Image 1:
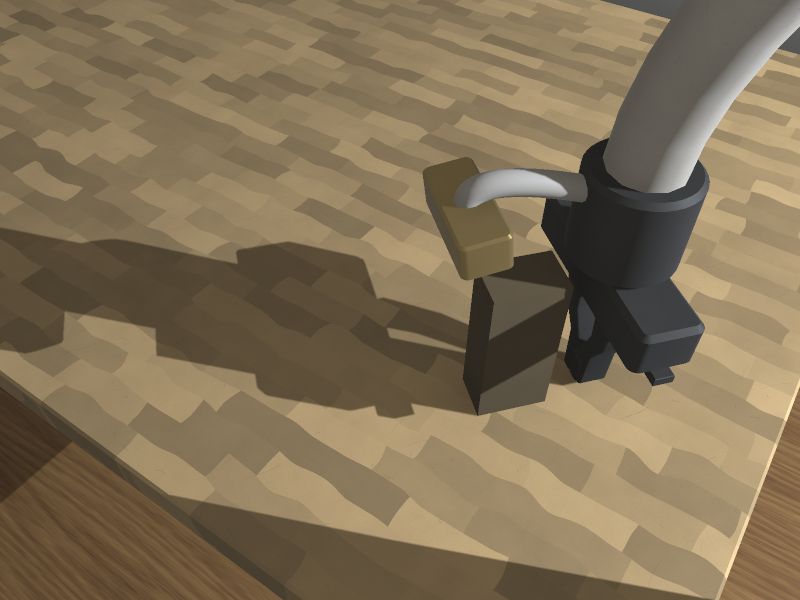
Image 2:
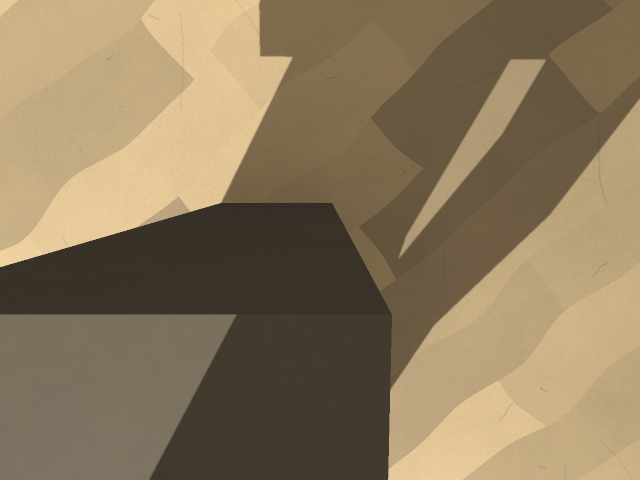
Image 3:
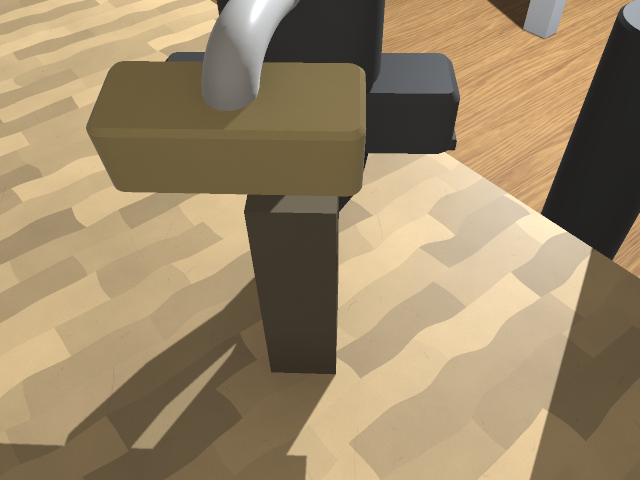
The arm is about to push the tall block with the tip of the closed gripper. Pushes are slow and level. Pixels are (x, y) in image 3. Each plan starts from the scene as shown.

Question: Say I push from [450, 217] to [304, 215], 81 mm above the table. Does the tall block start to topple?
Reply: Yes.

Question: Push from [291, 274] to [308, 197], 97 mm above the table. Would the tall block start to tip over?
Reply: Yes.
